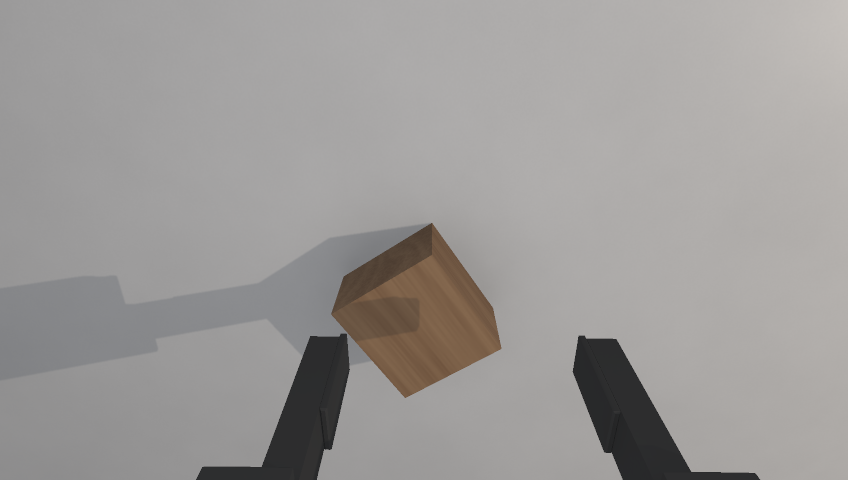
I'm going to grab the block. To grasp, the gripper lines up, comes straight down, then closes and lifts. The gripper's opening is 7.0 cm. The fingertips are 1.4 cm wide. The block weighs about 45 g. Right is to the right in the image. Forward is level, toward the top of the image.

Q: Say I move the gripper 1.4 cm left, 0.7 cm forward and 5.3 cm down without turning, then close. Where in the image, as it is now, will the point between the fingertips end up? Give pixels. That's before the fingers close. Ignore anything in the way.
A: (420, 255)

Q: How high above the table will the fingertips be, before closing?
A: 1.7 cm

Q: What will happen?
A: It slips out as the fingers close.
